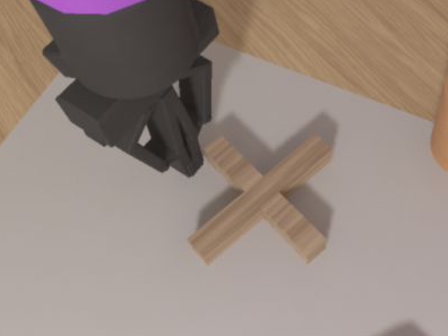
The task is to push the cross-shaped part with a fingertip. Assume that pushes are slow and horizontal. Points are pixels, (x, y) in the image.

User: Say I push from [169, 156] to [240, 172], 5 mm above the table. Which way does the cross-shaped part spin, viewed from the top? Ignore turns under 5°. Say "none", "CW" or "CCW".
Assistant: CW
